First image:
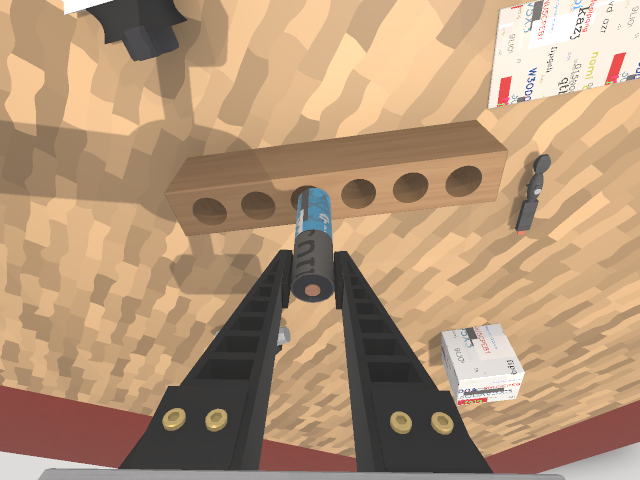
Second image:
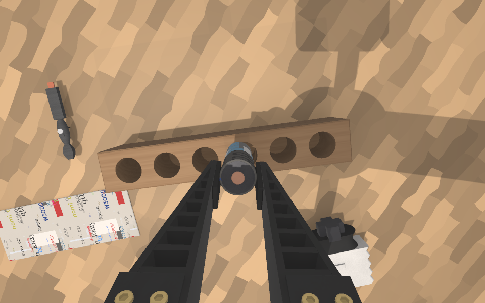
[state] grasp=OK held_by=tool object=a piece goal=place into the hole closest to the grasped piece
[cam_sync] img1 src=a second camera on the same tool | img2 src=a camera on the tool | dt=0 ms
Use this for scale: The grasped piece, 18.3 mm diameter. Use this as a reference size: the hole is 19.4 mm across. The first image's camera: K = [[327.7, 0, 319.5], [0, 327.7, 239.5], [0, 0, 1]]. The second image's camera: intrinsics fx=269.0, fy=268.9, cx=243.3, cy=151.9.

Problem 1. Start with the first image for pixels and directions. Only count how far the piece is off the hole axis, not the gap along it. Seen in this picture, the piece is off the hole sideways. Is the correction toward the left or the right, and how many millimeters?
Toward the left, 3.6 mm
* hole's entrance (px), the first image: (307,200)
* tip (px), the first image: (314,201)
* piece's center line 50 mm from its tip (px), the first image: (313,263)
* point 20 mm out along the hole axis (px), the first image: (307,221)
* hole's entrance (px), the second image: (244,155)
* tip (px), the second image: (238,154)
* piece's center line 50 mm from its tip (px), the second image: (238,170)
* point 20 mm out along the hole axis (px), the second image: (243,160)
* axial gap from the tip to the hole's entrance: 0.3 mm
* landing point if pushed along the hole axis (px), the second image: (239,154)
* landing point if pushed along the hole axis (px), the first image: (314,201)
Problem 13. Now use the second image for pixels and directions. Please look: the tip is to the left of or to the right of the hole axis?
left
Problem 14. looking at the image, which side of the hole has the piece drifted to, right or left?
left
